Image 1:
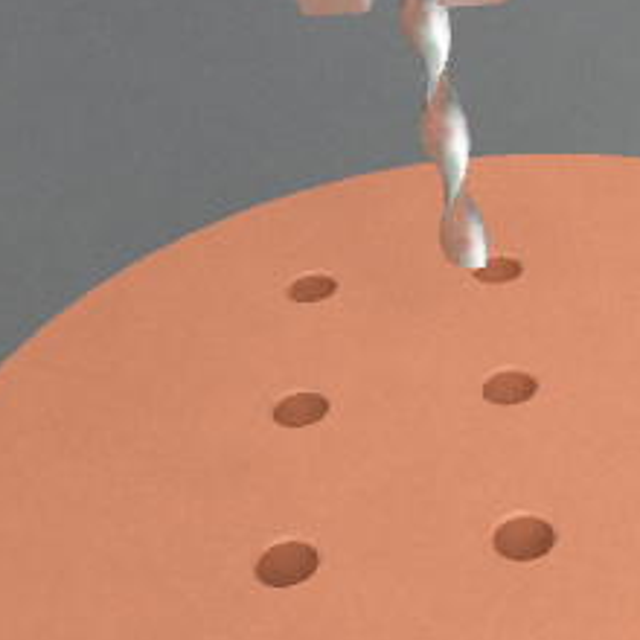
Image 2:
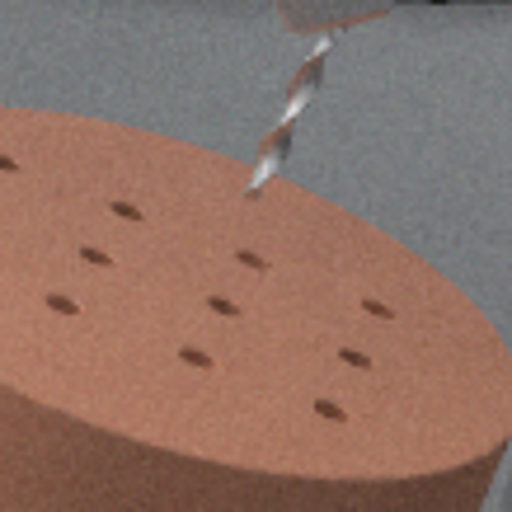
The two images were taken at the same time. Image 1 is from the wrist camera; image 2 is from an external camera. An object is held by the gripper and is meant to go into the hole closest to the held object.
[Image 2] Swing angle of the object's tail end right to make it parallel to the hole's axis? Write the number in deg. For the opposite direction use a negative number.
-4
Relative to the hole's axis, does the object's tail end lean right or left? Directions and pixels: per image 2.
right
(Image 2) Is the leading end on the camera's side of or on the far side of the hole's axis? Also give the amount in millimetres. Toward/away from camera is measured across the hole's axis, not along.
far side, 2 mm
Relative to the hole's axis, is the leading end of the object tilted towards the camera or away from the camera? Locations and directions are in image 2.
towards
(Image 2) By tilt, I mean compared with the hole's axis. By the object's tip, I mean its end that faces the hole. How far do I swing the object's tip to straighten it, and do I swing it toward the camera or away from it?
3°, away from the camera
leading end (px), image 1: (466, 261)
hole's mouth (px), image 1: (508, 384)
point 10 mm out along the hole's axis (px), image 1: (499, 280)
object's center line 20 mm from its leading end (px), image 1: (424, 19)
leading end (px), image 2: (251, 197)
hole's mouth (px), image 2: (226, 306)
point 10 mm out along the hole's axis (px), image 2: (253, 234)
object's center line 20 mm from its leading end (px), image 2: (320, 50)
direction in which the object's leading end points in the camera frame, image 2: [-0.34, 0.83, 0.44]
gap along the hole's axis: 13 mm
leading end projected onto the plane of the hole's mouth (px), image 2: (214, 293)
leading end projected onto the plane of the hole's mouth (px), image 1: (481, 404)
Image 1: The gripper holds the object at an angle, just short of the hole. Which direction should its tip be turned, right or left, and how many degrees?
Left, 4 degrees
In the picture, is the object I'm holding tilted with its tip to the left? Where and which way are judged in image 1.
No
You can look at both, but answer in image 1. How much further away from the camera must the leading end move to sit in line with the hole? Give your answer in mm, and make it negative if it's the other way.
+2
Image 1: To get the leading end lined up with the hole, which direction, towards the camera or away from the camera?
away
